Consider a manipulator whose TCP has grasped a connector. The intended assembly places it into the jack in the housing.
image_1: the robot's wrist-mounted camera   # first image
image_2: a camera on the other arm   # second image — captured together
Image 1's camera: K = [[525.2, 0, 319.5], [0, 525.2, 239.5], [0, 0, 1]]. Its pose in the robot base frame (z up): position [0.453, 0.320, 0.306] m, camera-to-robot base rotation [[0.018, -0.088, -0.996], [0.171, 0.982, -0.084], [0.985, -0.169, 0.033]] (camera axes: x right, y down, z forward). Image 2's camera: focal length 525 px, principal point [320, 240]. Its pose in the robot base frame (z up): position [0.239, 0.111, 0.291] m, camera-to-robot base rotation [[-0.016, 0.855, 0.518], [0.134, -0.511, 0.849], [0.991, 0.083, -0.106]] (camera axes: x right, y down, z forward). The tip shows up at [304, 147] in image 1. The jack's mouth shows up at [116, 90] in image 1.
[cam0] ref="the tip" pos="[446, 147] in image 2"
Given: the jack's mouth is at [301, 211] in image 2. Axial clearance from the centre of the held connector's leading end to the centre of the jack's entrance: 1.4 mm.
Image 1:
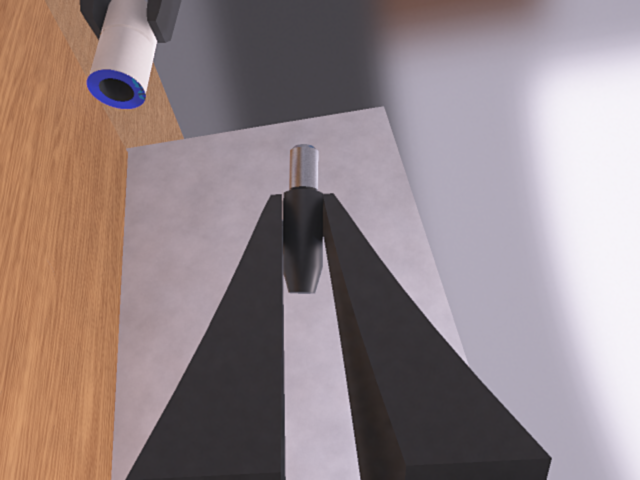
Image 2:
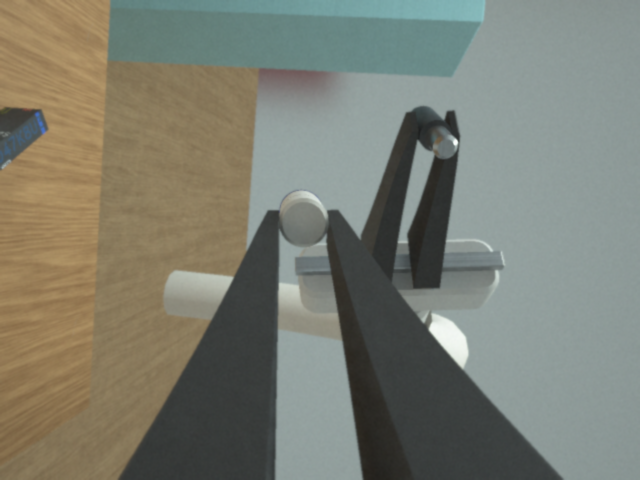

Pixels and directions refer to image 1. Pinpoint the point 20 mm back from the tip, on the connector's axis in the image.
[303, 214]

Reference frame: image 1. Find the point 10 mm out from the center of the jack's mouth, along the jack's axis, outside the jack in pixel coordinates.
[109, 121]

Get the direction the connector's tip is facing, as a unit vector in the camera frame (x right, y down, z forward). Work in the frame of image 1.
[0.01, -0.99, 0.16]

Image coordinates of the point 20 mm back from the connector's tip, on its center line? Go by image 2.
[431, 131]

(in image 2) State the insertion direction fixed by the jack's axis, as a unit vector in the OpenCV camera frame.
[0.06, 0.17, -0.98]

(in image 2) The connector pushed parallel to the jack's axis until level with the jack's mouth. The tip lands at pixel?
[447, 147]

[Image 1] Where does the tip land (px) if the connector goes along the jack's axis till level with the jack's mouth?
[304, 143]

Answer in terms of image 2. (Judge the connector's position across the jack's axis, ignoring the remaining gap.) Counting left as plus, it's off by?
-48.1 mm

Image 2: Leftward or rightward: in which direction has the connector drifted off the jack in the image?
Rightward

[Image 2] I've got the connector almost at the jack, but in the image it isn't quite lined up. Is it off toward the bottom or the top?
top

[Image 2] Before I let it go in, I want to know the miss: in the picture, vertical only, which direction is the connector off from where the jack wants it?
Up

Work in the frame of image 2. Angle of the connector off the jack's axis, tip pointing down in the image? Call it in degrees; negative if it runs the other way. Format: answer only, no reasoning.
17

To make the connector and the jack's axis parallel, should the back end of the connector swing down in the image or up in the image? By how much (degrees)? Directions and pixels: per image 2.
17° down

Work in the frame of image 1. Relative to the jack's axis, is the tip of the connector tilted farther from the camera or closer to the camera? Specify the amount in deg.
17° closer
